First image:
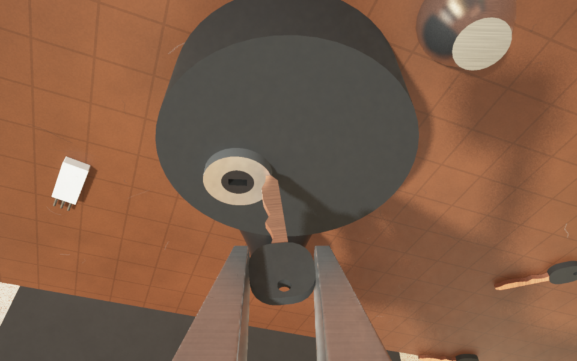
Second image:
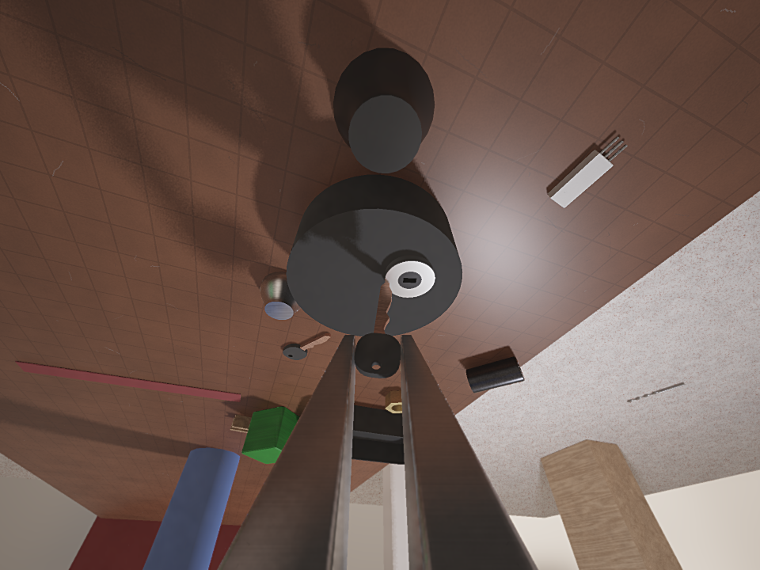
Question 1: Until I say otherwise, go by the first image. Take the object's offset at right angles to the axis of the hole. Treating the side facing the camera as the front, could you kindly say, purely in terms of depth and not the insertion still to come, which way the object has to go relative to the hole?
Toward the back

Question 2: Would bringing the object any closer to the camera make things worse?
Yes

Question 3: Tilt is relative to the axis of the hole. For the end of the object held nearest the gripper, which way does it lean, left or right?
right

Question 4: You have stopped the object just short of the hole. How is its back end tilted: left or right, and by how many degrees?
Right, 6.6°

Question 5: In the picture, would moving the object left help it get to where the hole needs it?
Yes

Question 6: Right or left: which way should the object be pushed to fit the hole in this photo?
It should be pushed to the left.

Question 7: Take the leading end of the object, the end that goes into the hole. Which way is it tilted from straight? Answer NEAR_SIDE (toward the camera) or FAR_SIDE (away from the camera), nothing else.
FAR_SIDE
